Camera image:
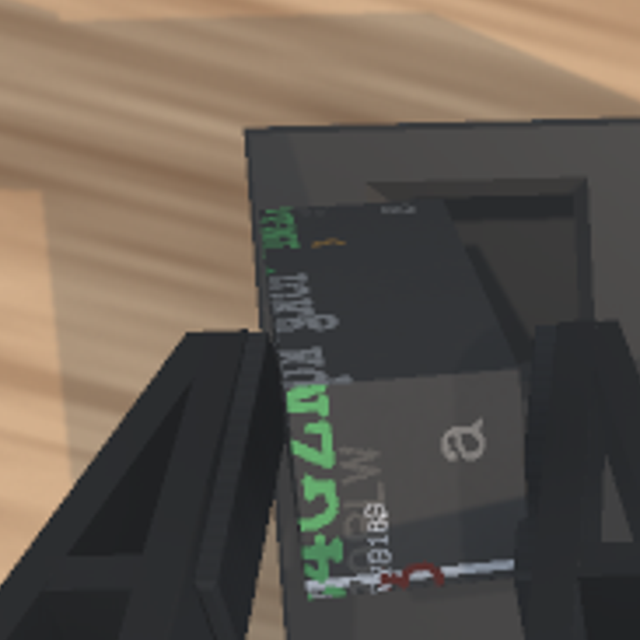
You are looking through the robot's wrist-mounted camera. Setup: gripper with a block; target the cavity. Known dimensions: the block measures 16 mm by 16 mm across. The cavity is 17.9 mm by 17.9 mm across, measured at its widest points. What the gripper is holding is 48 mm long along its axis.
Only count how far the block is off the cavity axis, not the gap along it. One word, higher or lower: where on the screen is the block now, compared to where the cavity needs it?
higher

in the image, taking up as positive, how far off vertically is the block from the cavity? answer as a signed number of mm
+1.0 mm

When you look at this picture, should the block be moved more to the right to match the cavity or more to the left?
right

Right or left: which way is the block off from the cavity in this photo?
It's off to the left.

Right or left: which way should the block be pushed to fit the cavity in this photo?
It should be pushed to the right.

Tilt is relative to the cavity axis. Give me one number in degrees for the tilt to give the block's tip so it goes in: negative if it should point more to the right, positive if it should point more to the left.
-15°

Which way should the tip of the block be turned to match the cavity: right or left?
Right

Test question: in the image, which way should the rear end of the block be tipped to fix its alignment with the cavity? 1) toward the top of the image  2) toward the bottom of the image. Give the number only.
1
